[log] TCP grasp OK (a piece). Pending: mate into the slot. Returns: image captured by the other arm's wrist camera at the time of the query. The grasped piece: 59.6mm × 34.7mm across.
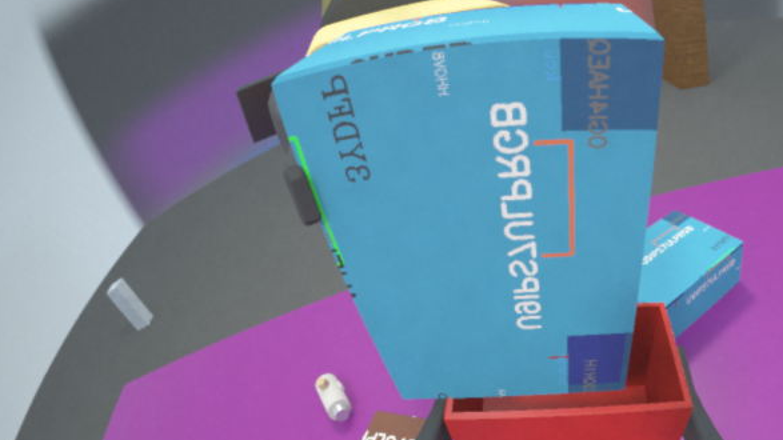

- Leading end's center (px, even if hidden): (512, 347)
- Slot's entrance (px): (565, 354)
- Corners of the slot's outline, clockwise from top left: (464, 314), (659, 305), (685, 401), (451, 412)
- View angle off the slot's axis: 40°
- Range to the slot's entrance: 12.9 cm
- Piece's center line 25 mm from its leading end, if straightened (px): (503, 280)
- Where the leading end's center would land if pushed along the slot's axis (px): (512, 349)

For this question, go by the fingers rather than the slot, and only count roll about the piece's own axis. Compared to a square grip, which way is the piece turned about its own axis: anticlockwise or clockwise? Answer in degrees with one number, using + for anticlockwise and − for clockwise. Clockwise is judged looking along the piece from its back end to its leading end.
-22

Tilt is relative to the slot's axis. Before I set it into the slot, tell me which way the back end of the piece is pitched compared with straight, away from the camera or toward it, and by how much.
Toward the camera by 2°

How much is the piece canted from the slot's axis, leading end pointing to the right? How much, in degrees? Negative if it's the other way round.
1

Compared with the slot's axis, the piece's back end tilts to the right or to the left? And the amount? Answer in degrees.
1° left

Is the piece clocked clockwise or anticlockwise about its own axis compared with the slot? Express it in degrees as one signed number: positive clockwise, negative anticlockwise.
0

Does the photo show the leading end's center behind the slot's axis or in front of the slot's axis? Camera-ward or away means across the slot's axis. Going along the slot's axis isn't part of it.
Behind

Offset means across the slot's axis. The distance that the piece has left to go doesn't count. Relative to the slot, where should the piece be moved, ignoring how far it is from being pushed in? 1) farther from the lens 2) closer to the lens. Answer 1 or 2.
2
